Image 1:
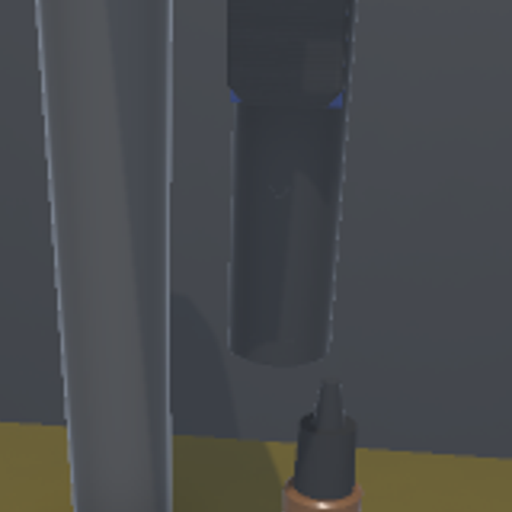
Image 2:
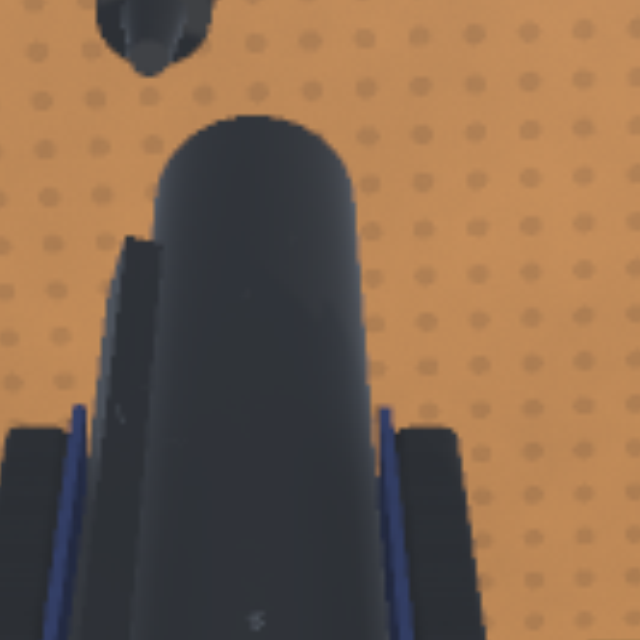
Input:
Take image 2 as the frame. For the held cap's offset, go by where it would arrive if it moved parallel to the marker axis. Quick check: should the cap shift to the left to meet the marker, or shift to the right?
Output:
It should shift to the left.

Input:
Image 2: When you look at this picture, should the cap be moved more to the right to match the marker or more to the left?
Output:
left

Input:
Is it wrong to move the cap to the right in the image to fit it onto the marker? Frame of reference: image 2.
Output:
Yes

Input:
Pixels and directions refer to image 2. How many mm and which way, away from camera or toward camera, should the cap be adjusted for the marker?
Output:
7.3 mm toward the camera.

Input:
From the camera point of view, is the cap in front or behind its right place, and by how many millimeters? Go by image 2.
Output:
Behind, 7.3 mm

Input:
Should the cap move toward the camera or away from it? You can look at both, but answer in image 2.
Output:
toward
